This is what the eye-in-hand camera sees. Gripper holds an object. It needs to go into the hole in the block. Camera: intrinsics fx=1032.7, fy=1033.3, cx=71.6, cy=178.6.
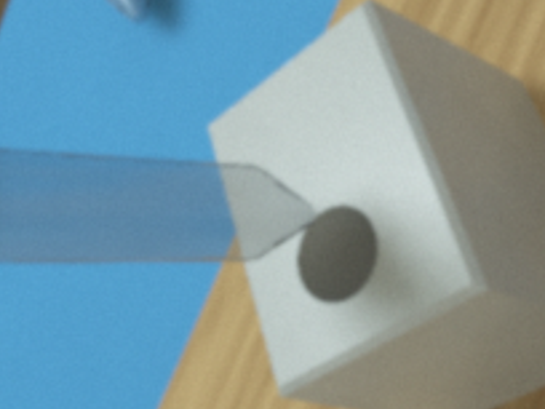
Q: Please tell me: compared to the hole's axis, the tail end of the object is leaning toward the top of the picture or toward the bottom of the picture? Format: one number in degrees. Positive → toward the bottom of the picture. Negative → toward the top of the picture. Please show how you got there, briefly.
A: Tip at (307, 214)
50 mm back along its center line: (58, 207)
If it were straight, that would be at (70, 135)
The difference has a component of 72.1 px toward the bottom of the picture
At about 7.21 px/mm, that's 72.1 / 7.21 = 10.0 mm
Its tail end leans asin(10.0 / 50) = 12° that way, so its tip points toward the top of the picture
Answer: 12

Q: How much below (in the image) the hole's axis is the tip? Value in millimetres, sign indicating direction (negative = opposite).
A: -4.7

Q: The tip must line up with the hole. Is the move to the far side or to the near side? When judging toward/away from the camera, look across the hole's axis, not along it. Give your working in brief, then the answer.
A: Tip at (307, 214), hole at (335, 253)
Gap along the axis ≈ 2.0 mm
Pushed straight in, it lands at (315, 217)
Its miss has a component of 31.2 px to the far side
Scale that way ≈ 4.7 px/mm
Offset = 31.2 / 4.7 = 6.6 mm
Answer: near side

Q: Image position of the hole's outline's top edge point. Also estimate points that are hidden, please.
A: (351, 206)

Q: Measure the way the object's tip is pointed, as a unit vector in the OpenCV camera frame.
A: [0.82, 0.04, 0.57]
